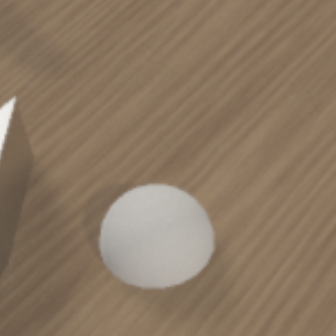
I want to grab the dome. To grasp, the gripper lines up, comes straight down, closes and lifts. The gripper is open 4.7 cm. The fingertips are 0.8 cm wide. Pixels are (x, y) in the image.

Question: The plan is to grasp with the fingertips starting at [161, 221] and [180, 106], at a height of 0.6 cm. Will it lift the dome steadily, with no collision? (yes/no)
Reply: no
